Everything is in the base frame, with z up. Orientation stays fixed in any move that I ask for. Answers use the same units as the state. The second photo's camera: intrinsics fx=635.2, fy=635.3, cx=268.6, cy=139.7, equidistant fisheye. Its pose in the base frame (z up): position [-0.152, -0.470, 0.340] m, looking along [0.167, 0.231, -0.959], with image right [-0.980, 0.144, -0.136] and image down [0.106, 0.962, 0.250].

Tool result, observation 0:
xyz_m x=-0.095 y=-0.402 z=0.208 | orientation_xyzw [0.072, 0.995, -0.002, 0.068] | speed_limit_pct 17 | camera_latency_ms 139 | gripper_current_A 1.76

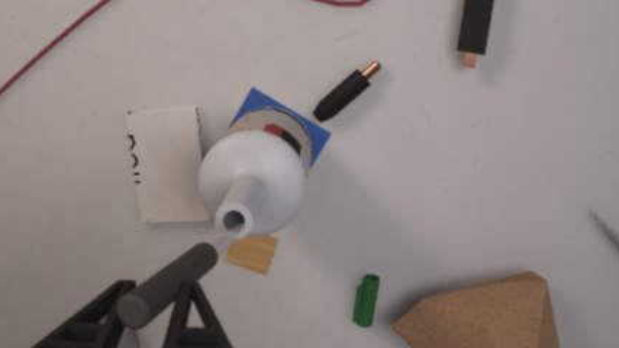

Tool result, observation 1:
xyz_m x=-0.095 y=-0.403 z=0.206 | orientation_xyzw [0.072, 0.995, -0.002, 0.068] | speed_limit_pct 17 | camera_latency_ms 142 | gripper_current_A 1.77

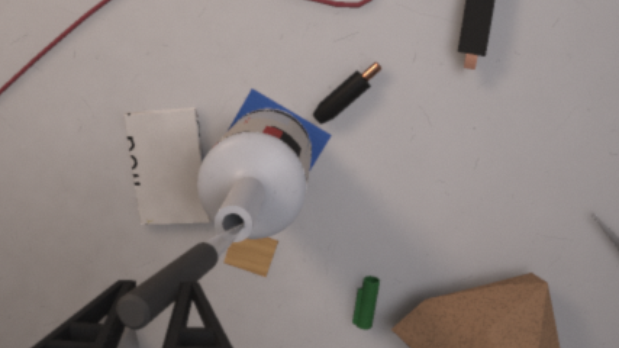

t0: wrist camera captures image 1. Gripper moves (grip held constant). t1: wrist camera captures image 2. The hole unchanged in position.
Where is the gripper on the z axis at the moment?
0.206 m
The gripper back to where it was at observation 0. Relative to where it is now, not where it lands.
x=0.000 y=0.001 z=0.002
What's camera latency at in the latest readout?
142 ms
